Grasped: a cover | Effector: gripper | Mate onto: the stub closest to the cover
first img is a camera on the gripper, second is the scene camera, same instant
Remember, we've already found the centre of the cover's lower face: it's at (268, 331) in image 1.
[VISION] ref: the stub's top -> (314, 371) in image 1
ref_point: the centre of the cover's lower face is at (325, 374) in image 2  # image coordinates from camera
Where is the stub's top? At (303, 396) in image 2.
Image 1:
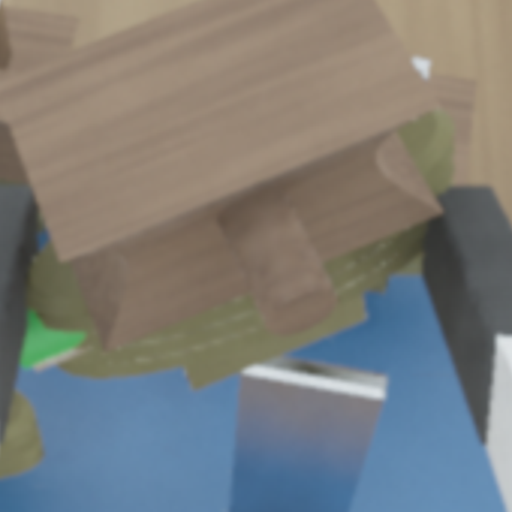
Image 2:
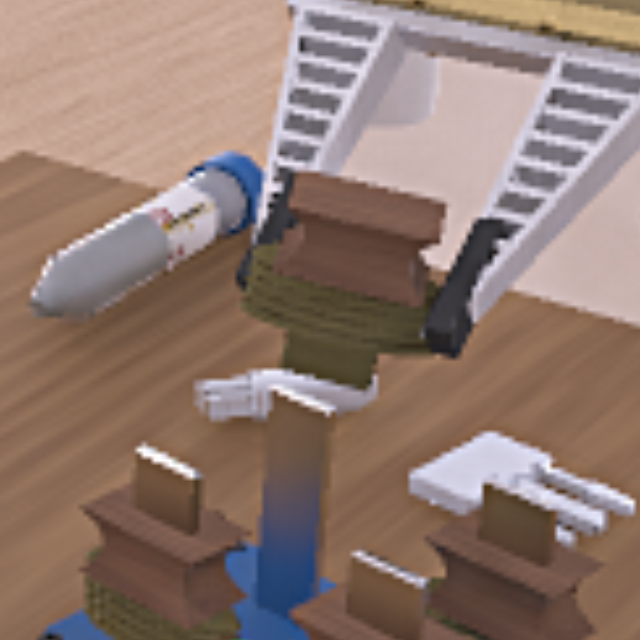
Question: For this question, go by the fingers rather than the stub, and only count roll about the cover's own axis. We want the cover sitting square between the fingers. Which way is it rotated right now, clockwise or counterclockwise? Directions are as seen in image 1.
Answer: Right now it's rotated counterclockwise, by 20°.
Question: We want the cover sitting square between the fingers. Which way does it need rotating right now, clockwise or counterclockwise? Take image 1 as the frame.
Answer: It needs rotating clockwise, by 20°.
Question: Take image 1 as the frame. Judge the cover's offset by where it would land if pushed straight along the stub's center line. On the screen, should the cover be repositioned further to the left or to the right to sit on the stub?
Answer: It should be repositioned further to the right.
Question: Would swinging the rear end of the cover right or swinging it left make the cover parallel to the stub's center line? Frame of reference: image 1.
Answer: right
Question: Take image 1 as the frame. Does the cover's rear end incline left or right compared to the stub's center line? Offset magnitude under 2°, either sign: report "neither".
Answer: left
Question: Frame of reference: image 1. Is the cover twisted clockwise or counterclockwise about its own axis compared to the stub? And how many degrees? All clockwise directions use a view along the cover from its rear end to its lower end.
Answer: counterclockwise, 32°
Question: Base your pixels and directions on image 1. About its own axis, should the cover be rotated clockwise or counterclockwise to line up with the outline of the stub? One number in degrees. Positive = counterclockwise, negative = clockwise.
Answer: -32
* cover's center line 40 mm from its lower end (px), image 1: (220, 140)
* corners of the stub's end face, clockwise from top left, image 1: (249, 353), (381, 377), (379, 389), (247, 364)
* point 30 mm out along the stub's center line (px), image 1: (336, 254)
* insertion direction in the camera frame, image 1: [0.00, 0.53, 0.85]
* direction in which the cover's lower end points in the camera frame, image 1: [0.16, 0.54, 0.82]
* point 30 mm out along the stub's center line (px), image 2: (312, 285)
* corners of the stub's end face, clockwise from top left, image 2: (275, 386), (279, 384), (331, 406), (327, 408)
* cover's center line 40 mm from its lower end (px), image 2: (361, 232)
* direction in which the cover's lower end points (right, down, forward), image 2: [-0.12, 0.86, 0.49]
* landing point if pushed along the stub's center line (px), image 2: (322, 405)
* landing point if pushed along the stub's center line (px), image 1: (265, 360)
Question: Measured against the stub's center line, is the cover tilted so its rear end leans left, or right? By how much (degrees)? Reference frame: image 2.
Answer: right, 8°
